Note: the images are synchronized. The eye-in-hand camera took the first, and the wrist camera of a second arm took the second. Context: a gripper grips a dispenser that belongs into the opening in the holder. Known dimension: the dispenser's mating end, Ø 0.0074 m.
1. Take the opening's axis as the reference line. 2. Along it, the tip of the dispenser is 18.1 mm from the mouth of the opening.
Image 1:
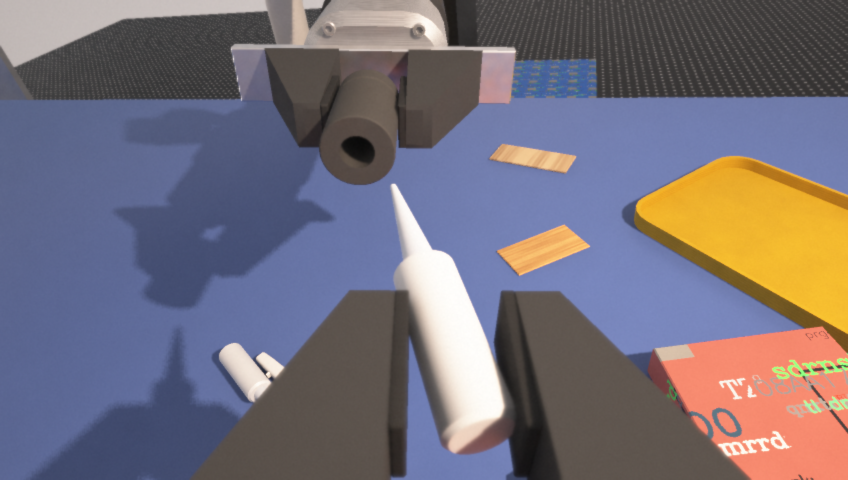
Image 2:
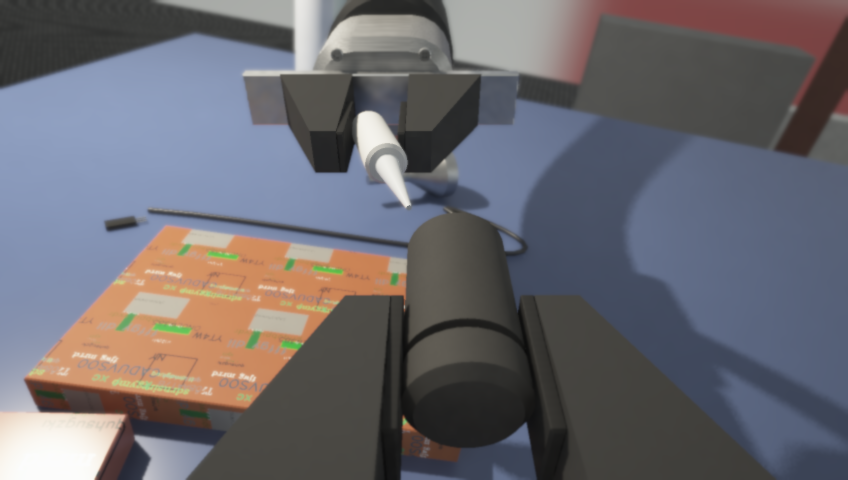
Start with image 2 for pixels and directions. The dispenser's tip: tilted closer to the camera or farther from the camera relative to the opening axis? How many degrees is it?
6° closer

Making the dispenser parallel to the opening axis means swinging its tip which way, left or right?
Left

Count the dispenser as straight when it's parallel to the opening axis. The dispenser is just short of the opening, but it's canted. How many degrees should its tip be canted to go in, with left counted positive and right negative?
+14°

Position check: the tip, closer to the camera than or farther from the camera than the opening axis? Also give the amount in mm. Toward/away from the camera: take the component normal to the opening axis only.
0.1 mm farther

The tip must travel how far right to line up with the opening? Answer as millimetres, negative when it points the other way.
10.7

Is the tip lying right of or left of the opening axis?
Left
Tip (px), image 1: (393, 186)
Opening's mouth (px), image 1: (357, 152)
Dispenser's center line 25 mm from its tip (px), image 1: (417, 254)
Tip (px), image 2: (409, 207)
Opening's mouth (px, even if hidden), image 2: (455, 251)
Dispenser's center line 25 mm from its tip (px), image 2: (390, 171)
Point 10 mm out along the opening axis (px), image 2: (453, 225)
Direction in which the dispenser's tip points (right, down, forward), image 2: [0.24, 0.48, -0.84]
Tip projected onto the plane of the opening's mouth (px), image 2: (407, 252)
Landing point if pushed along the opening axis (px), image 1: (395, 153)

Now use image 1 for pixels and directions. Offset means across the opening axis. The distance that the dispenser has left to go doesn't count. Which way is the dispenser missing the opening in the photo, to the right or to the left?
It's missing it to the right.

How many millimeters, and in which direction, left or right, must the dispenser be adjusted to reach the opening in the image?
10.5 mm, left
